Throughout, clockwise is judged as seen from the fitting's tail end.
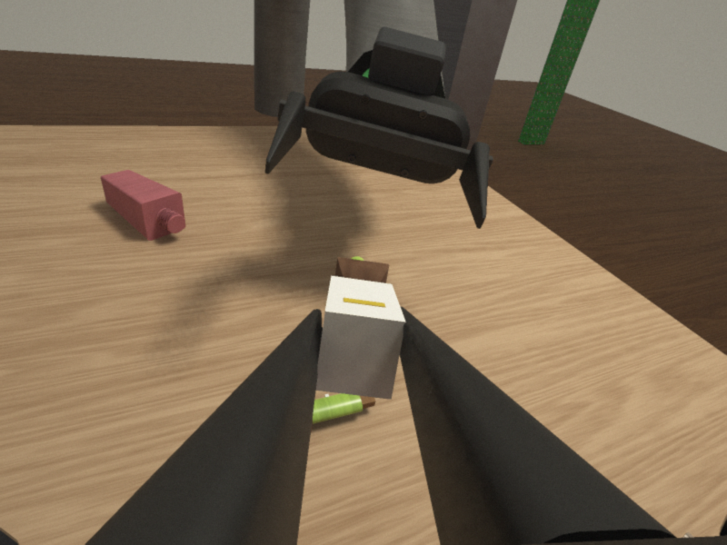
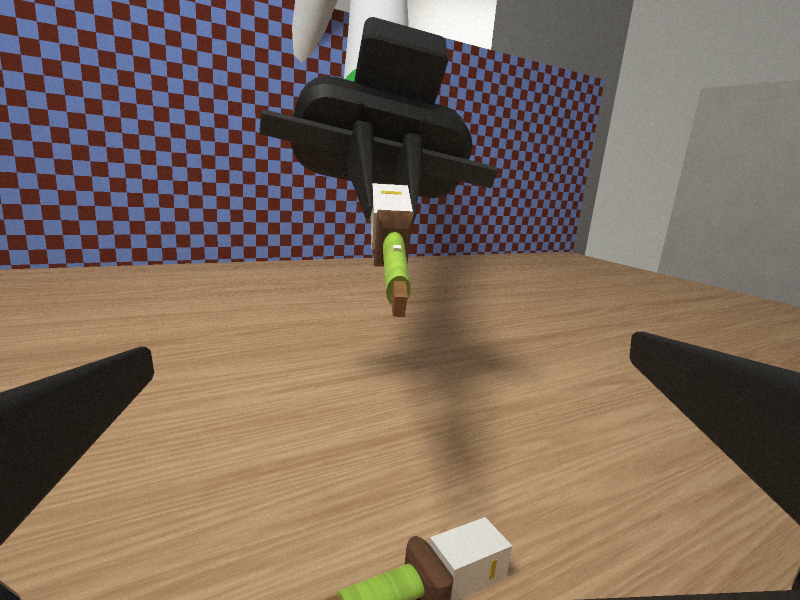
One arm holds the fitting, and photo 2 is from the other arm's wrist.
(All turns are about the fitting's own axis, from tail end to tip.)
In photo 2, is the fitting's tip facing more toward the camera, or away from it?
Toward
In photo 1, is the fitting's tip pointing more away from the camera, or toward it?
Away
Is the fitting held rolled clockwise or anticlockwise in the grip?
Clockwise
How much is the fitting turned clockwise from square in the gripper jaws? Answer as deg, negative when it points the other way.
+9.9
